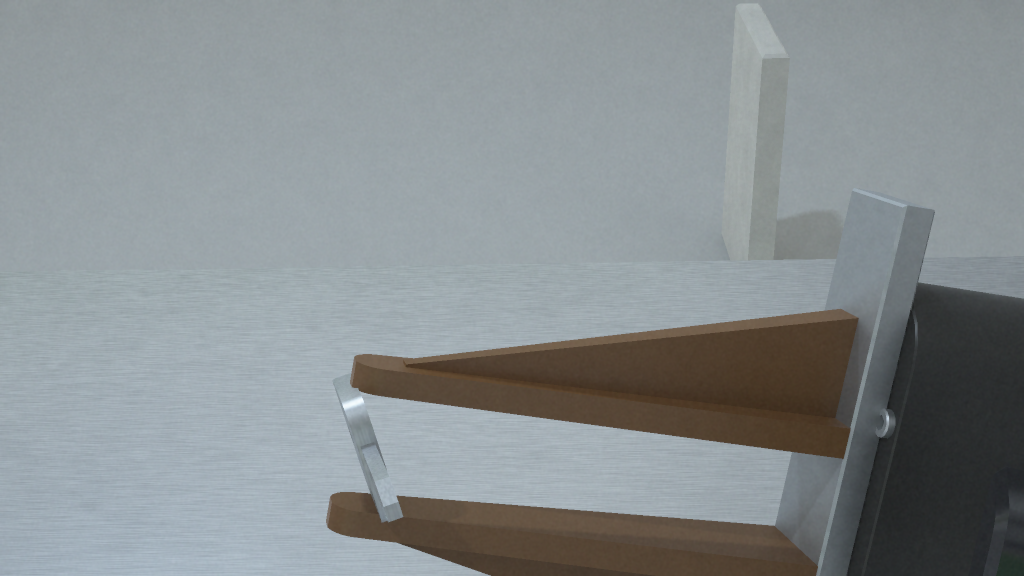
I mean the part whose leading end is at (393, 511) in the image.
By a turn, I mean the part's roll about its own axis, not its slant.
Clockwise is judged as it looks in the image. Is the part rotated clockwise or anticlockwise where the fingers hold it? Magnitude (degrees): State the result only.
anticlockwise, 27°
